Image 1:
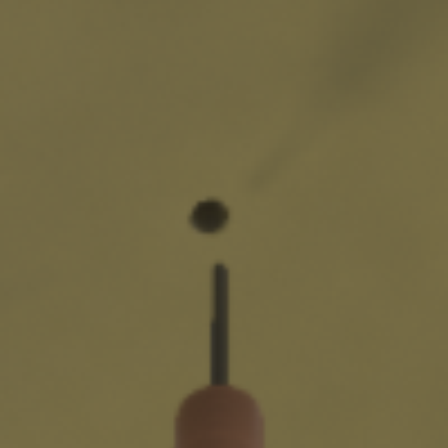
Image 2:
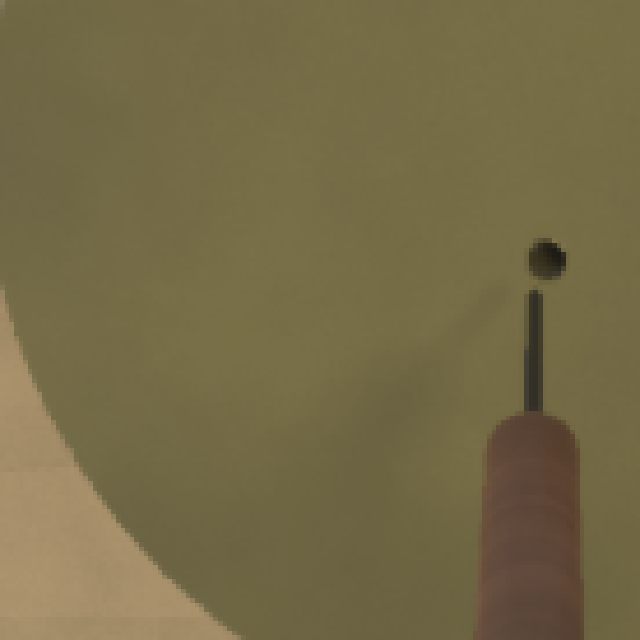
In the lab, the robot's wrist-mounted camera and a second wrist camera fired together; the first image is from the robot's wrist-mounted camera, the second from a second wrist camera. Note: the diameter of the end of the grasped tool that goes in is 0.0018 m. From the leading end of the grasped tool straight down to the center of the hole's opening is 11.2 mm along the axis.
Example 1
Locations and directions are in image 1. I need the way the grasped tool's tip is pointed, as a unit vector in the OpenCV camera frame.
[-0.02, -0.45, 0.89]

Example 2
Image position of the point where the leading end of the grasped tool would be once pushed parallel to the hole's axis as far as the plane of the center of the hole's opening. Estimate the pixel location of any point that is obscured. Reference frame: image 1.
[202, 218]

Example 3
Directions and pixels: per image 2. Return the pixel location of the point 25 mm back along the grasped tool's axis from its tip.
[533, 384]

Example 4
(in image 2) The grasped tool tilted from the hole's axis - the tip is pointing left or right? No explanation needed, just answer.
Left

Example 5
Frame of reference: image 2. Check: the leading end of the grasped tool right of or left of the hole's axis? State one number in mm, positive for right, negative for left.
0.8

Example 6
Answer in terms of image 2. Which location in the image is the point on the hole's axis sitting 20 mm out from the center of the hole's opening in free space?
[511, 310]

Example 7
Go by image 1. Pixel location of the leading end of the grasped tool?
[220, 261]

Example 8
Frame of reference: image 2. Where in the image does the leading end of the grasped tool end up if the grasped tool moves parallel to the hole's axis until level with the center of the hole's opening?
[553, 262]

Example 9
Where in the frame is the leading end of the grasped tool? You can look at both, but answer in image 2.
[534, 288]

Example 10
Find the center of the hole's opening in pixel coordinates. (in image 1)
[209, 218]

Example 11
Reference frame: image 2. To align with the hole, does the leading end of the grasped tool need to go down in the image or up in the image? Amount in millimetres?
Up, 0.1 mm

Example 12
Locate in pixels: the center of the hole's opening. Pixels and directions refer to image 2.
[546, 261]

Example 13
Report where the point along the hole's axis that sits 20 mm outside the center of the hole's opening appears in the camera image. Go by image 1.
[242, 298]

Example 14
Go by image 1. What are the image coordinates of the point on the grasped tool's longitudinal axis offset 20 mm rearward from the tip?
[219, 335]

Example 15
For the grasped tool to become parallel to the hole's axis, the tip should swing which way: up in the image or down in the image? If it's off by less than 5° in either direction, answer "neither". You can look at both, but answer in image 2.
Down

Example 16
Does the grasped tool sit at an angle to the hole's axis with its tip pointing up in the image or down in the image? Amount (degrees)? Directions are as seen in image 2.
Up, 6.1°

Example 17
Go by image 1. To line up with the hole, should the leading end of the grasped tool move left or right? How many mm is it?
Right, 0.8 mm
